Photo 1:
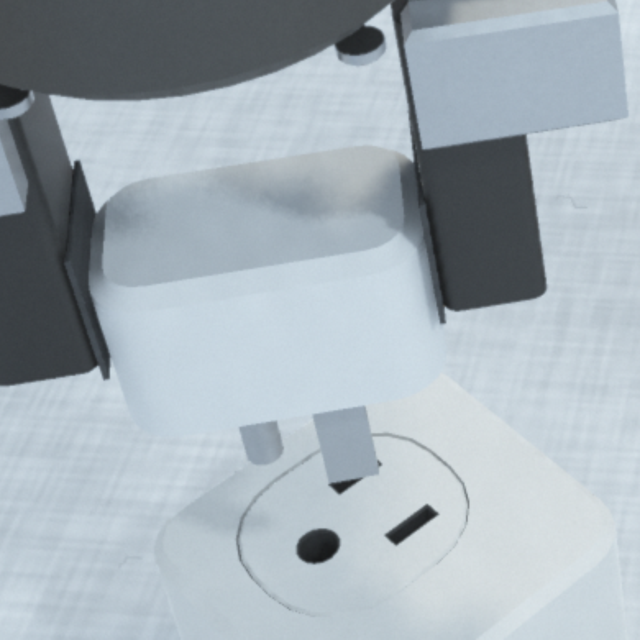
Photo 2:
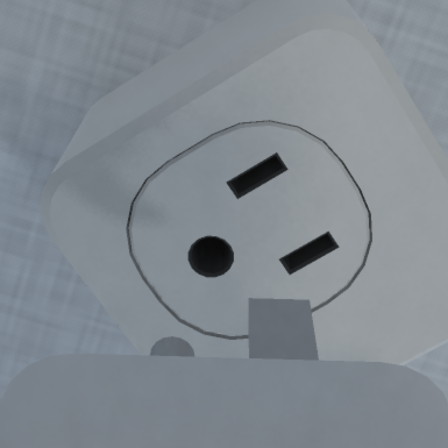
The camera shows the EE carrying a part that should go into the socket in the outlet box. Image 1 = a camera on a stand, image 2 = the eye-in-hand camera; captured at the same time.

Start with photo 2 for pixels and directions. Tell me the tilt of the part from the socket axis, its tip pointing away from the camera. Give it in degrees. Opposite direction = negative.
0
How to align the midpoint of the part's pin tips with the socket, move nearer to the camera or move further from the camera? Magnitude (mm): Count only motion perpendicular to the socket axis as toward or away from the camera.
4.1 mm nearer
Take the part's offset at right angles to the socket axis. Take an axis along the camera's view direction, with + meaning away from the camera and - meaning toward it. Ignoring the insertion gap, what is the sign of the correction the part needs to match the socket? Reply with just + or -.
-
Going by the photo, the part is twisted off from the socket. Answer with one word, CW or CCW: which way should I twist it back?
CCW
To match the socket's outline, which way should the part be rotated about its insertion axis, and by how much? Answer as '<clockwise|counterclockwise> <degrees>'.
counterclockwise 34
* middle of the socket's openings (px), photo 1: [353, 520]
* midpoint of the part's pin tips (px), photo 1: [311, 445]
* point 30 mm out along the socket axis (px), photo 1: [317, 368]
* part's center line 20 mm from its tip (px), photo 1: [284, 336]
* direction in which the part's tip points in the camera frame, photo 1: [0.05, 0.79, 0.61]
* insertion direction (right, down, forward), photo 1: [0.05, 0.79, 0.62]
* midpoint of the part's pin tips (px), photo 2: [227, 355]
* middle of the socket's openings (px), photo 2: [249, 234]
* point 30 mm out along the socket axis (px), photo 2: [253, 374]
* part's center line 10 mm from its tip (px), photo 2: [226, 415]
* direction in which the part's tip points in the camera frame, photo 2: [0.01, -0.29, 0.96]
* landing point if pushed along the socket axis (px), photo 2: [229, 263]
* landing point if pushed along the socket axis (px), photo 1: [336, 548]
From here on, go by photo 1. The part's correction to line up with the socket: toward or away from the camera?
Away
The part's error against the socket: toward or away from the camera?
Toward
